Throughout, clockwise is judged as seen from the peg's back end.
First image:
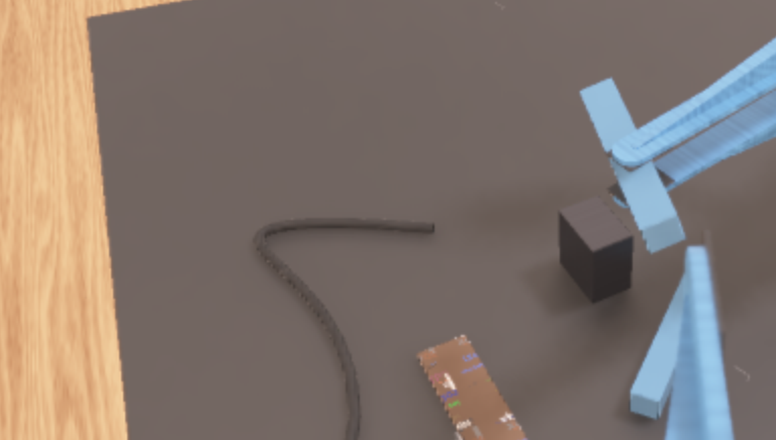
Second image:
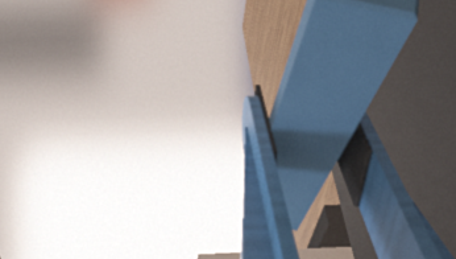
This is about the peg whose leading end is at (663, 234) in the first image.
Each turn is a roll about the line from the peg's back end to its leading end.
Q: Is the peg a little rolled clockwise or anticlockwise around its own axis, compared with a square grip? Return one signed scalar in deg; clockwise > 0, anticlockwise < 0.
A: 16
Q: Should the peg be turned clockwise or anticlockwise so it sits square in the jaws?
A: anticlockwise
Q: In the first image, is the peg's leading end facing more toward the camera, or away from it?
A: toward
